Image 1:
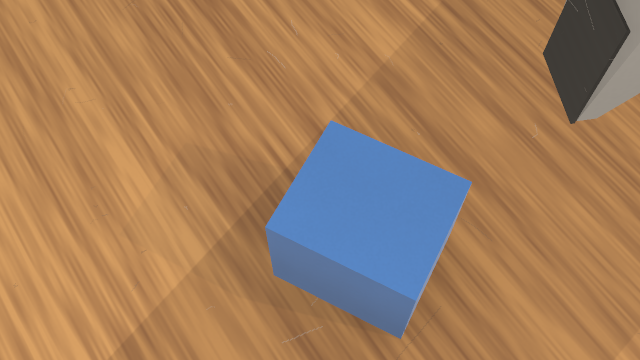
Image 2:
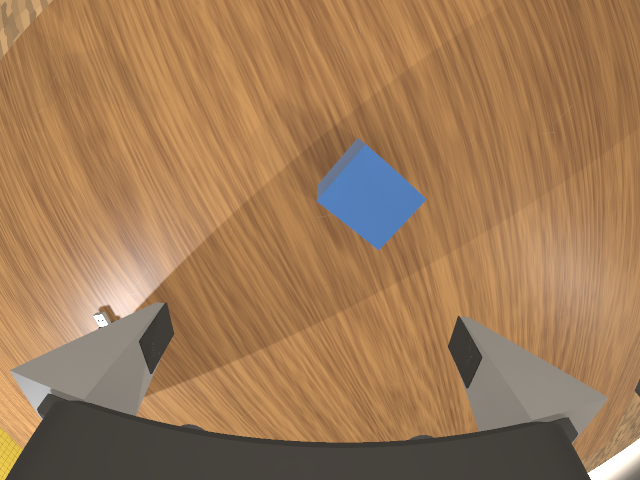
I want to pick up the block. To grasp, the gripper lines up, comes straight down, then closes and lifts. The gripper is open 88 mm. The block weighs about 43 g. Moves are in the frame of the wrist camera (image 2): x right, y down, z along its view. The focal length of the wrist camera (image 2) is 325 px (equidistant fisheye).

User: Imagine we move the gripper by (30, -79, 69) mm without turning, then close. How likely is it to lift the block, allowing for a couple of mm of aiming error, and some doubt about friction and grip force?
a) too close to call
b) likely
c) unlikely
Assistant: c
